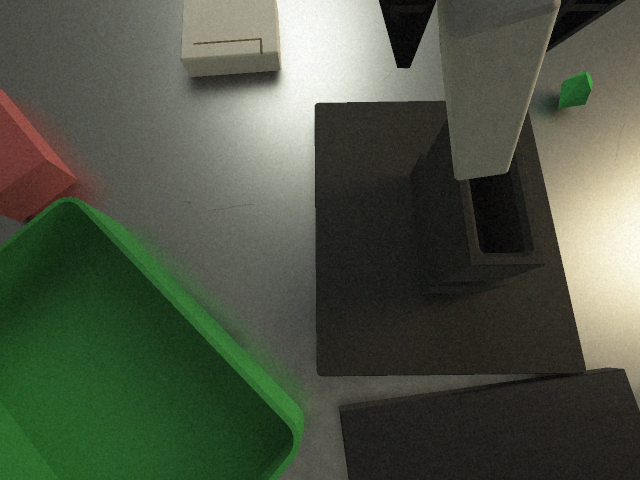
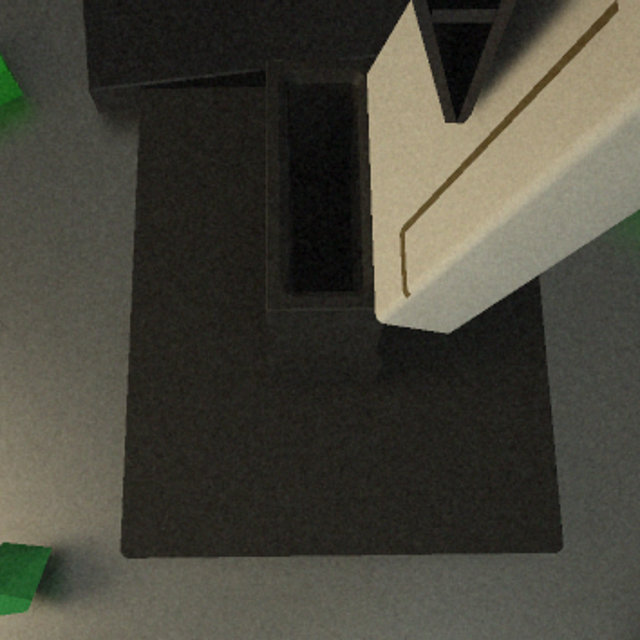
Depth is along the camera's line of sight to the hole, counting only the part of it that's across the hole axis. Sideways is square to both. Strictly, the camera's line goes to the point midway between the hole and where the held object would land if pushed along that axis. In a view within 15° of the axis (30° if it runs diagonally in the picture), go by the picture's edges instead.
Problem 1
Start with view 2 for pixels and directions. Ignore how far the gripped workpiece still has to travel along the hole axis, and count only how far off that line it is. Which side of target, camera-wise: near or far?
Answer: Near.

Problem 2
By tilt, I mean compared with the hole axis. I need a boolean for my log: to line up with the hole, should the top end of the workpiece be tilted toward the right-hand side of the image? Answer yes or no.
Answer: no

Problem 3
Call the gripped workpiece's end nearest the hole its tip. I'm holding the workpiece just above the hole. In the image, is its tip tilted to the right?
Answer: No

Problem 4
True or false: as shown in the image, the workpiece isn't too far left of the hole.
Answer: True

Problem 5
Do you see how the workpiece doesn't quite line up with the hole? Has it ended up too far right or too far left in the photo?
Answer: It's ended up too far right.

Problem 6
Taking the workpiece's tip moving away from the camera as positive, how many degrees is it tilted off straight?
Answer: -6°

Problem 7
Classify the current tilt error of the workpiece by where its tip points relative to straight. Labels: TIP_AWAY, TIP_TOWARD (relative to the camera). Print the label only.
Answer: TIP_TOWARD

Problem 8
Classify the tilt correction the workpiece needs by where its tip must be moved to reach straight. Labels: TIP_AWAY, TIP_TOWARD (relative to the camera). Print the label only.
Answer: TIP_AWAY
